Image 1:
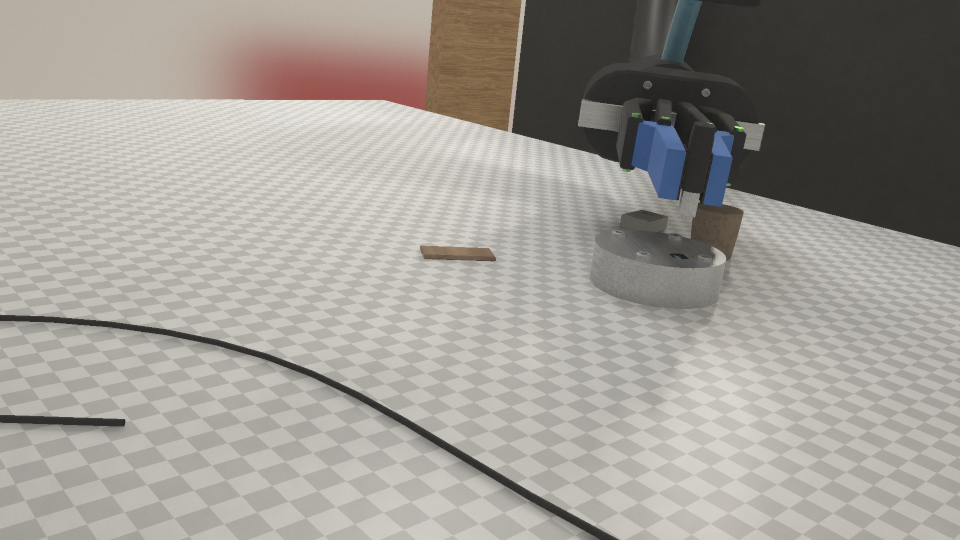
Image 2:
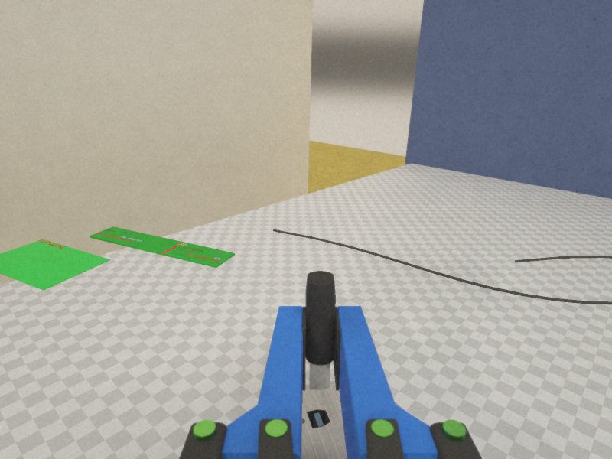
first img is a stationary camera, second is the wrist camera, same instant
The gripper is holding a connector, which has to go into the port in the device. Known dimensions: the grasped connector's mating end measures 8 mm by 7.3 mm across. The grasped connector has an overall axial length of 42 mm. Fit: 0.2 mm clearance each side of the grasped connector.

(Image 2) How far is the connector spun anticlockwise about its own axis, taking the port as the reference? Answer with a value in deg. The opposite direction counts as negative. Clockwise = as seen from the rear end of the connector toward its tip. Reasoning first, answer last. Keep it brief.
Across its tip, its midline runs from (309, 382) to (329, 382)
Matched to the port, that would run from (309, 384) to (328, 381)
So it's rolled about 16° clockwise
So: -16
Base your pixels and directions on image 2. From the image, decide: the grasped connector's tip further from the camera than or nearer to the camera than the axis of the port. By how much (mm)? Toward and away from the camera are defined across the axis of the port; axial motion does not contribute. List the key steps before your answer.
Image 2: tip at (319, 382), port at (318, 417)
Image 1: tip at (686, 214), port at (678, 256)
Let g be the gap along the axis, d the offset away from image 2's camera, and s the offset to the right in image 2
s ≈ -0.4 mm
In image 2 it looks 11.6 mm out along the axis: 0.68 g + 0.73 d = 11.6
In image 1 it looks 19.7 mm out along the axis: 0.97 g - 0.26 d - 0.02 s = 19.7
Solving: g = 19.7 mm, d = -2.4 mm
So: nearer, 2.4 mm
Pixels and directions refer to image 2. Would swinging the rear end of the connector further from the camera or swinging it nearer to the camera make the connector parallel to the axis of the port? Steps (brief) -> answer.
If it were straight, the connector would be seen about 47° from end-on
It's seen about 51° from end-on
Its rear end leans 51 - 47 = 4° further from the camera, so its tip points nearer to the camera
So: nearer
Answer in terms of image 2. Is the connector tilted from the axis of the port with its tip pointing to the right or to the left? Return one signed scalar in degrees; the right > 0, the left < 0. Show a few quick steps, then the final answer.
Tip at (319, 382)
30 mm back along its center line: (320, 310)
If it were straight, that would be at (322, 313)
The difference has a component of 2.4 px to the left
At about 2.93 px/mm, that's 2.4 / 2.93 = 0.8 mm
Its rear end leans asin(0.8 / 30) = 2° that way, so its tip points to the right
So: 2
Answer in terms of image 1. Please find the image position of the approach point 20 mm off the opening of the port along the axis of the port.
(685, 214)
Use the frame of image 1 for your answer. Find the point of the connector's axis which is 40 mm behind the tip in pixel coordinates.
(703, 129)
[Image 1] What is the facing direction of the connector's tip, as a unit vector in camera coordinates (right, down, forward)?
[-0.11, 0.93, 0.36]
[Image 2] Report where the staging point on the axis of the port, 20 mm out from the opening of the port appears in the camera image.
(320, 377)
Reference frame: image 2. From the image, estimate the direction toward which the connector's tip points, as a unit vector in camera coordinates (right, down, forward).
[0.00, 0.95, 0.30]
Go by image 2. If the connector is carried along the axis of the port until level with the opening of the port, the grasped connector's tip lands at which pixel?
(317, 423)
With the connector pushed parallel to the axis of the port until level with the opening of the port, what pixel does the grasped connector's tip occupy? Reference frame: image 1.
(679, 254)
